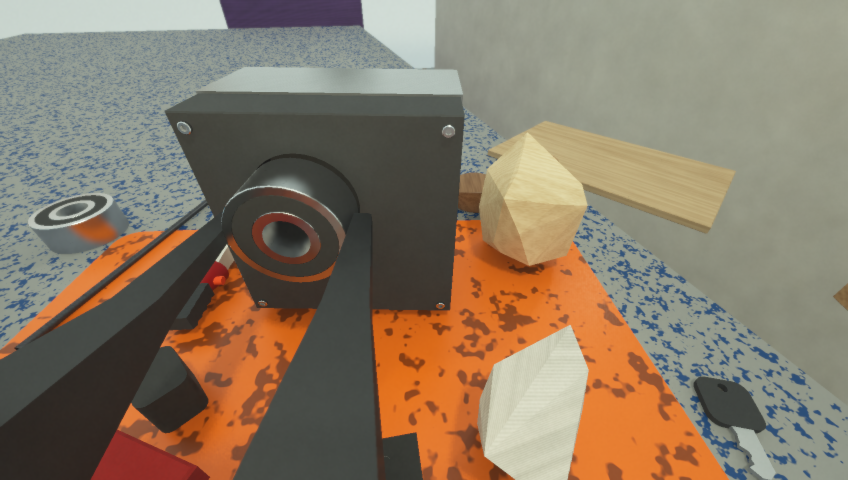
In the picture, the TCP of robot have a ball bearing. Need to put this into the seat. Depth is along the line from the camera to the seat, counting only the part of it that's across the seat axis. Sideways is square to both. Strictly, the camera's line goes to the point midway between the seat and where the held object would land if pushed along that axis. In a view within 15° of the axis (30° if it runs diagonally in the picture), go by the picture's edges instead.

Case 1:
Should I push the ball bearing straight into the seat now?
Yes. It's lined up and straight, so guide it straight in.
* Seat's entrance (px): (306, 204)
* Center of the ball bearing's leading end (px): (303, 208)
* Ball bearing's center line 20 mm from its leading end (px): (287, 238)
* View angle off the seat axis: 38 deg
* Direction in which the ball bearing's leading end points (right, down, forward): [0.01, -0.63, 0.78]
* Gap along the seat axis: 3.2 mm
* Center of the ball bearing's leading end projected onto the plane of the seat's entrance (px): (306, 203)
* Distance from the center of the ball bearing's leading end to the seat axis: 0.1 mm
